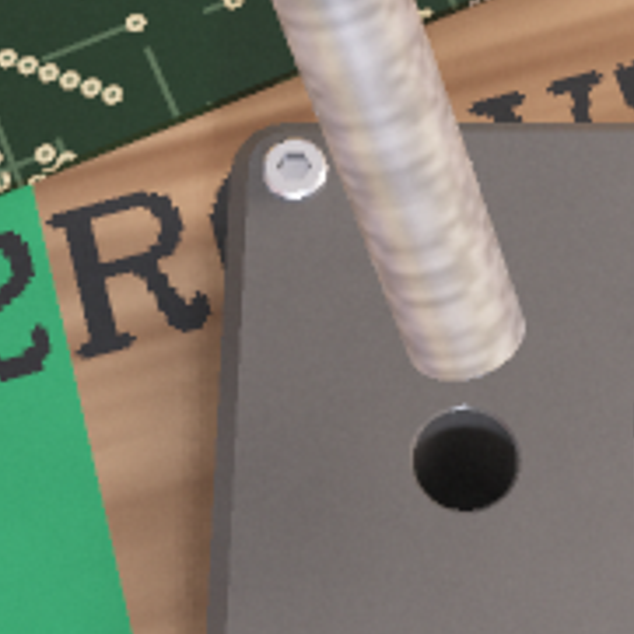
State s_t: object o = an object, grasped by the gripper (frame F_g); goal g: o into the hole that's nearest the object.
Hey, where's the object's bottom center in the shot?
(469, 345)
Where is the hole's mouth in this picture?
(464, 458)
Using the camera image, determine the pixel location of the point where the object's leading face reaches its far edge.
(475, 312)
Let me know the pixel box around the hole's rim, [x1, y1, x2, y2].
[413, 409, 516, 509]
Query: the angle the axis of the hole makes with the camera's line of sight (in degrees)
18°
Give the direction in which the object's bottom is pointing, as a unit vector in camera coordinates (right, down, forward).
[0.31, 0.80, 0.52]
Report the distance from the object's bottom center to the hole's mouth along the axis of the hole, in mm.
31.2 mm
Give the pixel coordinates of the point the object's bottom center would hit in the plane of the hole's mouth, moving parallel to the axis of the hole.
(469, 493)
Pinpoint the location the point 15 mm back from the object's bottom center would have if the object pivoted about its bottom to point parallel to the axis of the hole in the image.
(469, 251)
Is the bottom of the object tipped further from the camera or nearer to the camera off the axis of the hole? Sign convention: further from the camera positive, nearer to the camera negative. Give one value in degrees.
-27
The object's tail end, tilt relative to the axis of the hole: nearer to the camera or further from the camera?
further
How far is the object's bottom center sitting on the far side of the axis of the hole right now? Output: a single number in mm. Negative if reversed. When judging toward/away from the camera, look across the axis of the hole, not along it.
-2.7
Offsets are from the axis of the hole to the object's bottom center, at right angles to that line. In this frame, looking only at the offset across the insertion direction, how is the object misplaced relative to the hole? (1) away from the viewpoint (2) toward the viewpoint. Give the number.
2
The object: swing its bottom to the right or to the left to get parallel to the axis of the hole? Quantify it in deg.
left, 15°
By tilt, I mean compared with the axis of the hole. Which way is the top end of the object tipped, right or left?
It's tipped left.
